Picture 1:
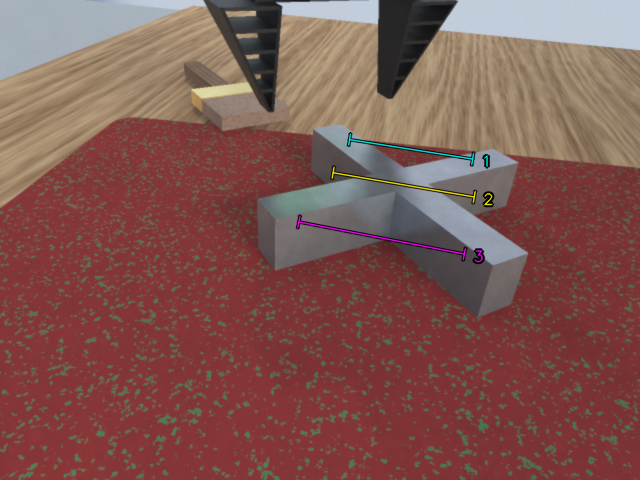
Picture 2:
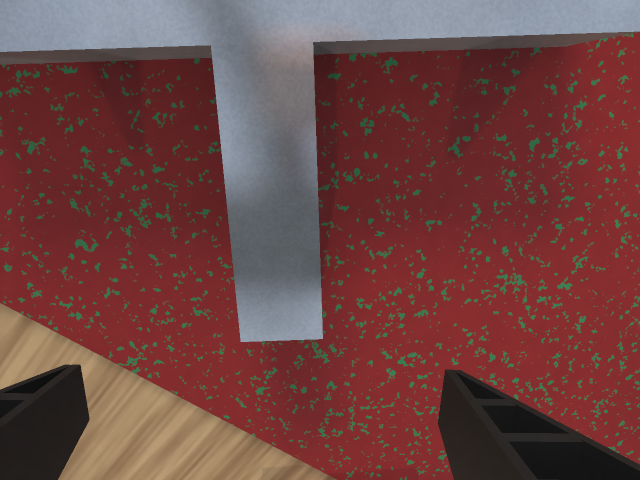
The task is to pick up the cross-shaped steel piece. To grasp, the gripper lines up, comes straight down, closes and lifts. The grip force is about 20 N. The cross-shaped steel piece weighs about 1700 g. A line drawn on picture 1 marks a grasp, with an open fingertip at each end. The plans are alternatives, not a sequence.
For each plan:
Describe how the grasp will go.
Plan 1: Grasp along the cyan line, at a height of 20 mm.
A finger hits the cross-shaped steel piece on the way in.
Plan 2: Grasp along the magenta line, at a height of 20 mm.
A finger hits the cross-shaped steel piece on the way in.
